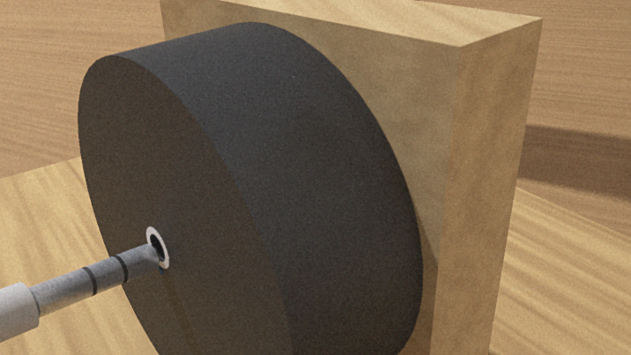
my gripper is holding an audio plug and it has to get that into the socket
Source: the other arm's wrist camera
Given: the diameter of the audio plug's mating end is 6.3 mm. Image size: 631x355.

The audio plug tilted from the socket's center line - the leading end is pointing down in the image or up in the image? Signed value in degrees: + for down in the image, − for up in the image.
2
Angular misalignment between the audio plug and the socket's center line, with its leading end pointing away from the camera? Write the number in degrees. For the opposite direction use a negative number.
12
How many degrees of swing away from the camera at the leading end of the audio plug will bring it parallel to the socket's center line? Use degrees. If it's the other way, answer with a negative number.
-12
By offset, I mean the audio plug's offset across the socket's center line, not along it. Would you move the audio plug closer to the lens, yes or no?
Yes
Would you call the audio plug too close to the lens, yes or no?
No
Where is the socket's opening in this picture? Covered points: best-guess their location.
[157, 247]
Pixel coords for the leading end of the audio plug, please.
[154, 255]
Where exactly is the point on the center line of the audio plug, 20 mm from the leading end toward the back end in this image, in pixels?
[74, 286]
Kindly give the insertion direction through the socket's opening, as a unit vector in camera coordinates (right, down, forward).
[0.81, -0.35, 0.47]
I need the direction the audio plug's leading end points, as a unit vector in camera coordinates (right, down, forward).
[0.72, -0.26, 0.64]
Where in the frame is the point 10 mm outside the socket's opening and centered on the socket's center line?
[116, 265]
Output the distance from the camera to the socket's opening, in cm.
13.3 cm
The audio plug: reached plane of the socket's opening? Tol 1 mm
Yes
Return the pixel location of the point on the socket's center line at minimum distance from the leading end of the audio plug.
[155, 248]
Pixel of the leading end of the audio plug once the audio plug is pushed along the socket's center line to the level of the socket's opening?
[156, 254]
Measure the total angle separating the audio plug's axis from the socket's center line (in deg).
12
